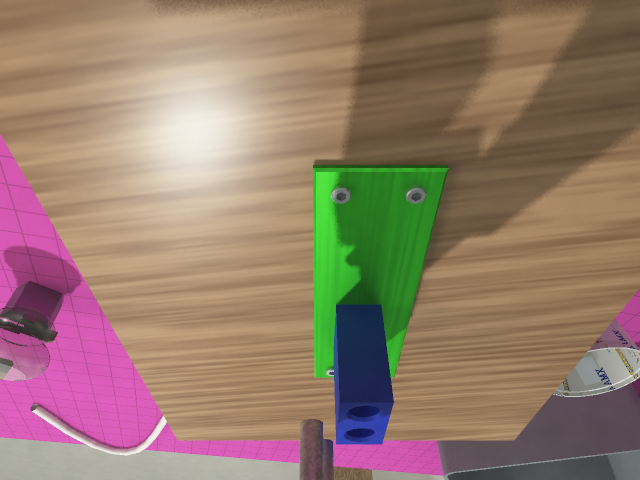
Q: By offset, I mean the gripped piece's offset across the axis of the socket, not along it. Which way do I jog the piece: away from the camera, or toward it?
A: away
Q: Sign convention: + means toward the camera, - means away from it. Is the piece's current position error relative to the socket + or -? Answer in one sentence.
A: The error is +.
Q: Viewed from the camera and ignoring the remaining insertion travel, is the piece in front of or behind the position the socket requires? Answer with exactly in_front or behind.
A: in_front
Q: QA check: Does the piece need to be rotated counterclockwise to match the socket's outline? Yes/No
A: No
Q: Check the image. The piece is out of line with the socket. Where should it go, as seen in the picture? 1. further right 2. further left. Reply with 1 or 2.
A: 1
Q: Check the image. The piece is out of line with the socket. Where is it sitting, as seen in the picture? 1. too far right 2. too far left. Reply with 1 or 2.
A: 2
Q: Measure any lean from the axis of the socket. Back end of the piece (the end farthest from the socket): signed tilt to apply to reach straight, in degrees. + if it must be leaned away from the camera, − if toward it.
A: -3°
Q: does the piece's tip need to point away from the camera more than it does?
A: yes
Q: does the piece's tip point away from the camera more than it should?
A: no
